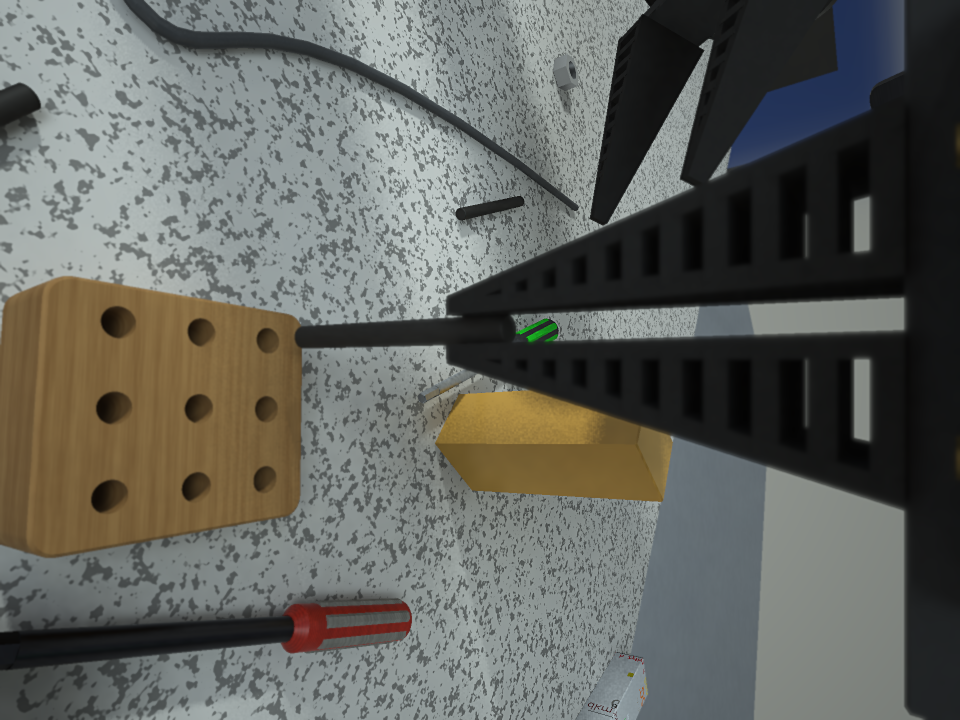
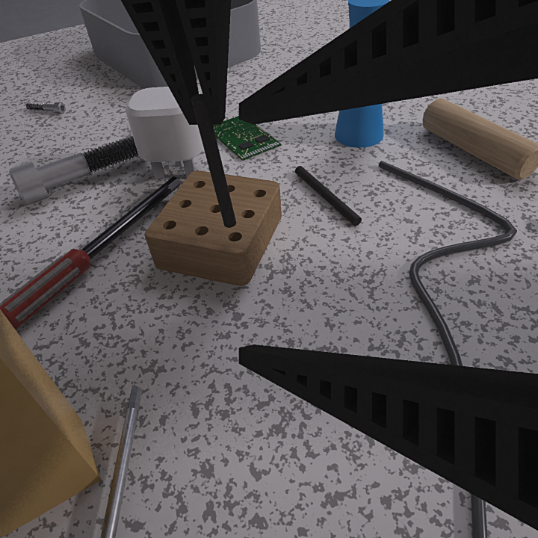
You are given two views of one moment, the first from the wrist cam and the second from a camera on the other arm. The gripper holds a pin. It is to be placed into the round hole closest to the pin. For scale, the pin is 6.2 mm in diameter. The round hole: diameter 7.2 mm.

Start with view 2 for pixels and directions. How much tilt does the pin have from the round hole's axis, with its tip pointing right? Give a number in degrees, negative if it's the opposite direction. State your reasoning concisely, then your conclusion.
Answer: Tip at (230, 224)
50 mm back along its center line: (207, 132)
If it were straight, that would be at (215, 132)
The difference has a component of 8.1 px left
At about 2.39 px/mm, that's 8.1 / 2.39 = 3.4 mm
Its tail end leans asin(3.4 / 50) = 4° that way, so its tip points right
=> +4
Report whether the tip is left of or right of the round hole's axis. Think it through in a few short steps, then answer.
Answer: Tip at (230, 224), round hole at (235, 236)
Gap along the axis ≈ 11.1 mm
Pushed straight in, it lands at (233, 240)
Its miss has a component of 2.6 px left
Scale that way ≈ 1.96 px/mm
Offset = 2.6 / 1.96 = 1.3 mm
=> left
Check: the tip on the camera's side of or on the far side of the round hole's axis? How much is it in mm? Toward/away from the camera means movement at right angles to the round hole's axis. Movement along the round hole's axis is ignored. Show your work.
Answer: View 2: tip at (230, 224), round hole at (235, 236)
View 1: tip at (303, 337), round hole at (268, 340)
Let g be the gap along the axis, d the offset away from view 2's camera, and s the offset to the right in view 2
s ≈ -1.3 mm
In view 2 it looks 6.5 mm out along the axis: 0.75 g + 0.66 d = 6.5
In view 1 it looks 8.9 mm out along the axis: 0.59 g - 0.79 d - 0.19 s = 8.9
Solving: g = 11.0 mm, d = -2.7 mm
=> camera's side, 2.7 mm
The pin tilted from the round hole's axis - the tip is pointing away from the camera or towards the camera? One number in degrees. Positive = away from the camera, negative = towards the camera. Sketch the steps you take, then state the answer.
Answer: Tip at (230, 224)
50 mm back along its center line: (207, 132)
If it were straight, that would be at (215, 132)
The difference has a component of 2.2 px away from the camera
At about 1.18 px/mm, that's 2.2 / 1.18 = 1.9 mm
Its tail end leans asin(1.9 / 50) = 2° that way, so its tip points towards the camera
=> -2
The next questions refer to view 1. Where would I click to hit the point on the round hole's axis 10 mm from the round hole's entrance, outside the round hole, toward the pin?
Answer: (291, 337)
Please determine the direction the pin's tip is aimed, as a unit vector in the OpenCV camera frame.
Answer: [-0.83, 0.00, 0.56]
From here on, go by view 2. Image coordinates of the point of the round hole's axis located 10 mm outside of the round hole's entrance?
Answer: (232, 221)
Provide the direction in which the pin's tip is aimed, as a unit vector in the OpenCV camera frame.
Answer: [0.14, 0.72, 0.67]
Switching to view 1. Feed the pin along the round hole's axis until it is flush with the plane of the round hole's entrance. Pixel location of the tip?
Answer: (277, 341)
